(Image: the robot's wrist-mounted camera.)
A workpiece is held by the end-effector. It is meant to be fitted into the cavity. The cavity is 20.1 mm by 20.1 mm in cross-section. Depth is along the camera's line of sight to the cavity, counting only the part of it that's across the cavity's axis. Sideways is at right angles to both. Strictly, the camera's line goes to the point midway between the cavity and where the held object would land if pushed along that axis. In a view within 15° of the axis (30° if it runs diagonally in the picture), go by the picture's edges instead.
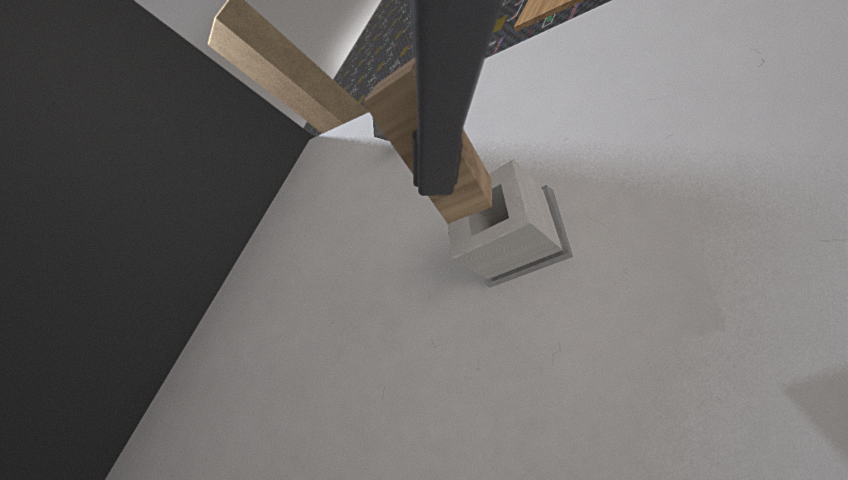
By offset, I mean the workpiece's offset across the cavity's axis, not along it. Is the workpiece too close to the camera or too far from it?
Too close
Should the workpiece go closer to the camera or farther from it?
Farther
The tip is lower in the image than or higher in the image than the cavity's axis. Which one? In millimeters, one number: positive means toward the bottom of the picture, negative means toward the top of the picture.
1
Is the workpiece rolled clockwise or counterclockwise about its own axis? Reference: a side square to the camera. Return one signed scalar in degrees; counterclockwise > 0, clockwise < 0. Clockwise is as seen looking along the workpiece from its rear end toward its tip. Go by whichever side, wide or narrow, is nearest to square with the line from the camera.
-20
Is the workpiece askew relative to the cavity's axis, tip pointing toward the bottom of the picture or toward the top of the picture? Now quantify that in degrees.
18° down
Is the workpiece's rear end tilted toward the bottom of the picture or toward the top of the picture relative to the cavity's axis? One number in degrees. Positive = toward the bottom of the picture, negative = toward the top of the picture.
-18
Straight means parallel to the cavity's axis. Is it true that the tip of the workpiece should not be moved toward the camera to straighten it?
Yes
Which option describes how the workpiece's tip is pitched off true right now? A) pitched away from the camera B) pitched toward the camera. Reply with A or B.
B
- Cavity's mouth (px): [486, 210]
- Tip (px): [470, 201]
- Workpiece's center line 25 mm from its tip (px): [438, 151]
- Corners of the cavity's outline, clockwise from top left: [466, 203], [501, 183], [509, 218], [471, 236]
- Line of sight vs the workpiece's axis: 60°
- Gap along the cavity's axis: 23 mm
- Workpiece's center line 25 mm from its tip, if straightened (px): [429, 171]
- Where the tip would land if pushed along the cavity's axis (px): [500, 224]
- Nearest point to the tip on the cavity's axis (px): [456, 187]
